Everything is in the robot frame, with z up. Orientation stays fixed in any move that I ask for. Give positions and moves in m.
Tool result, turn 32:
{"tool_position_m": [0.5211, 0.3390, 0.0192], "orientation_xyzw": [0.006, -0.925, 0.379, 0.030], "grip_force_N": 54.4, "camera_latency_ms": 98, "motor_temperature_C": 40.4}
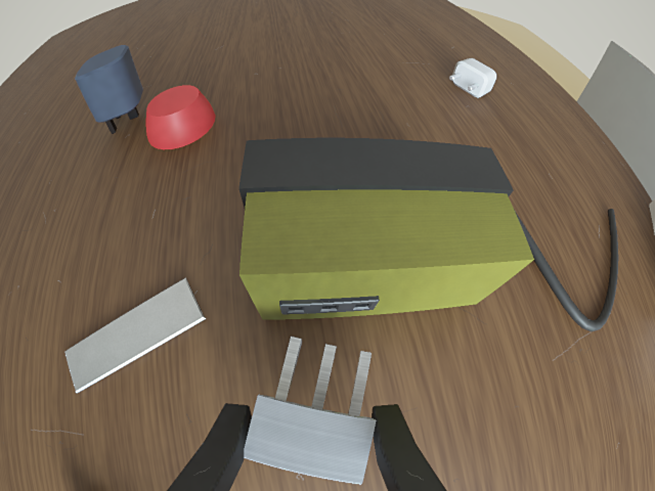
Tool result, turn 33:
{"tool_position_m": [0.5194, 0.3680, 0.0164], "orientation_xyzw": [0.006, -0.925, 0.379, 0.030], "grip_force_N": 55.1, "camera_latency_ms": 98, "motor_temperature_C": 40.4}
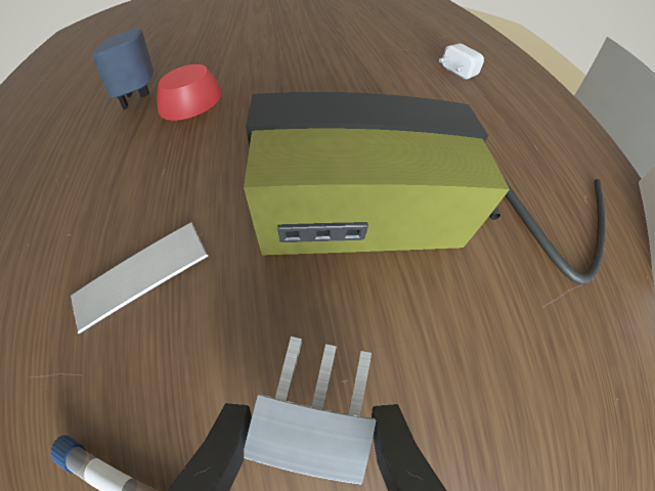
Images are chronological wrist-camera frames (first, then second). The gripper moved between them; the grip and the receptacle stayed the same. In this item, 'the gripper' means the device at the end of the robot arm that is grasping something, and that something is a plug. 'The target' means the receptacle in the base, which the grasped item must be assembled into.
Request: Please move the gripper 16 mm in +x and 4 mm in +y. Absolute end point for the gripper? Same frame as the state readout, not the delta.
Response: [0.5354, 0.3720, 0.0164]
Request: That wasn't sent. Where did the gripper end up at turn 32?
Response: [0.5211, 0.3390, 0.0192]
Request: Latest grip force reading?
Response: 55.1 N
